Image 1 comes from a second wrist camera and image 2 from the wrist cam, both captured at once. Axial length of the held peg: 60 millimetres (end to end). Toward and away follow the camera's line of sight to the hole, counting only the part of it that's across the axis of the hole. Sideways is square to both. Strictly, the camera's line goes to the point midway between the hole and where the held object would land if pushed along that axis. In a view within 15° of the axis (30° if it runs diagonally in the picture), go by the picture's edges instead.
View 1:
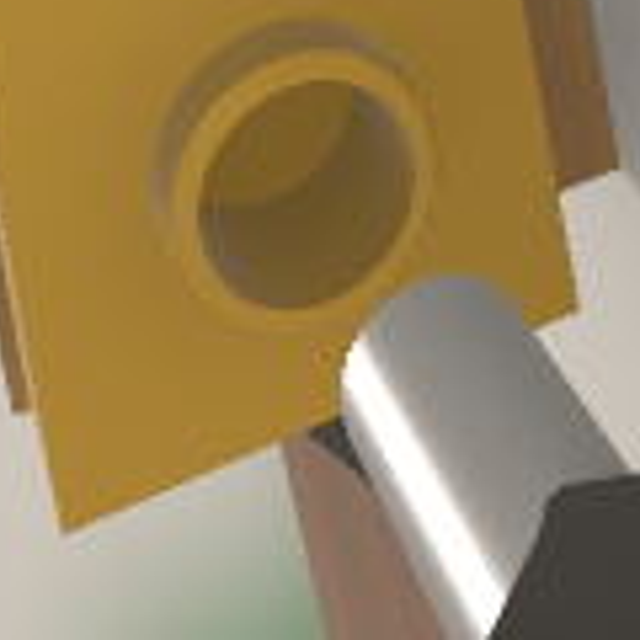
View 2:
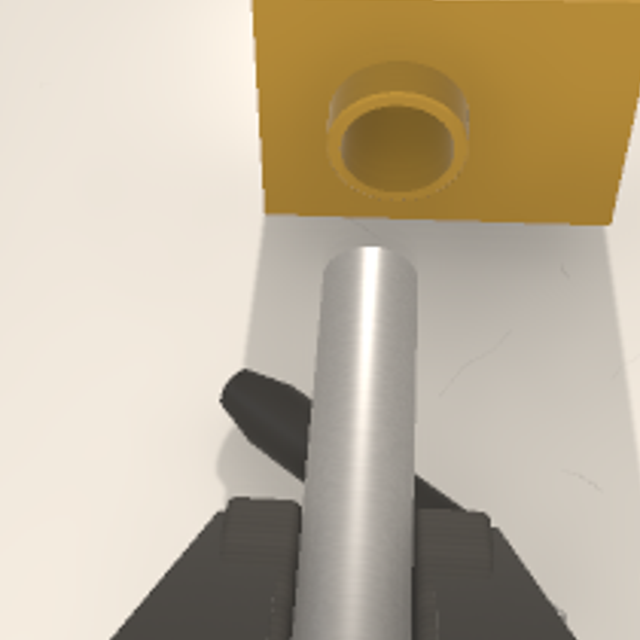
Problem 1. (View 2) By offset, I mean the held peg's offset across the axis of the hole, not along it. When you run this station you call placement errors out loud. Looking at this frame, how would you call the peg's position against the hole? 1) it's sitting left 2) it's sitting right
1
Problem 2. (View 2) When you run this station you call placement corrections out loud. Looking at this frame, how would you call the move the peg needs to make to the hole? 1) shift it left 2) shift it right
2
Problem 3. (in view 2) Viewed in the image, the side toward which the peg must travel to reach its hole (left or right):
Right
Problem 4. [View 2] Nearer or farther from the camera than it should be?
farther
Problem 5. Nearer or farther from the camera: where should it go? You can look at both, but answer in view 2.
nearer
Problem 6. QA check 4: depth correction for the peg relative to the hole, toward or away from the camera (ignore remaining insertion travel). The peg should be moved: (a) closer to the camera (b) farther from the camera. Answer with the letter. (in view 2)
a
